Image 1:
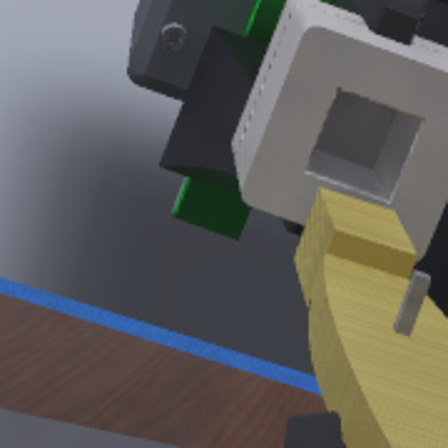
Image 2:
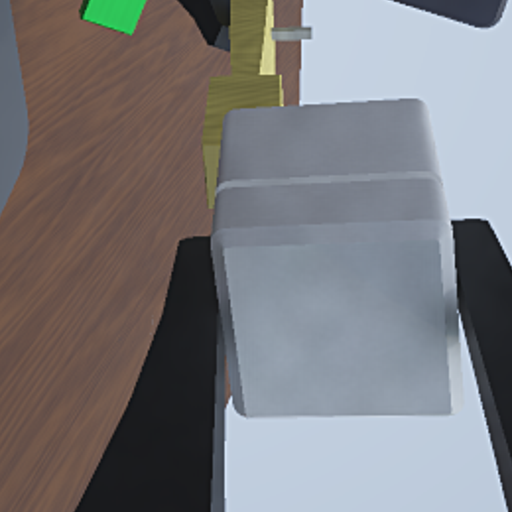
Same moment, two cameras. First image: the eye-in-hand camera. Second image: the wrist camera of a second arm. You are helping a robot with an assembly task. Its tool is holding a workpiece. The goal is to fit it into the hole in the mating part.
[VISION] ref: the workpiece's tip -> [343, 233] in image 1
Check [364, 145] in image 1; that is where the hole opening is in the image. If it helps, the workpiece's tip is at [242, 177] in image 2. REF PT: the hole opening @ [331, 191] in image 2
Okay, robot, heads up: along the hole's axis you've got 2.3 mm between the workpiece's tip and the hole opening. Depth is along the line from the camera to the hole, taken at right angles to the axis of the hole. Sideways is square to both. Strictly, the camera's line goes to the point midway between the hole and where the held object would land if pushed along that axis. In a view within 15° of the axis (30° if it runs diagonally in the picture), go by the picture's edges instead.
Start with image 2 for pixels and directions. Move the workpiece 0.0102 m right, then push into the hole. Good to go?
No. Turn the workpiece 2 degrees clockwise, as seen from its tail end. Then make that move, and push it straight in.

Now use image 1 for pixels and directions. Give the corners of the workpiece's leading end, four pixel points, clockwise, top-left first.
[320, 188], [391, 210], [366, 278], [296, 256]

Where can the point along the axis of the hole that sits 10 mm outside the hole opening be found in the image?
[375, 167]

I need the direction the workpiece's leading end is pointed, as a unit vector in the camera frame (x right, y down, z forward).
[0.06, -0.18, 0.98]

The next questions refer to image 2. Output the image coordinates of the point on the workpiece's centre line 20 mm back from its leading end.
[248, 97]

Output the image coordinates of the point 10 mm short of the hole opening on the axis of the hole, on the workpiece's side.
[329, 147]

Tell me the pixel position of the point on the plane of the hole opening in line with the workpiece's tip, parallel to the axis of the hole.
[242, 187]

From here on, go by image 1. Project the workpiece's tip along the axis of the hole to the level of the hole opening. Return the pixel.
[341, 228]
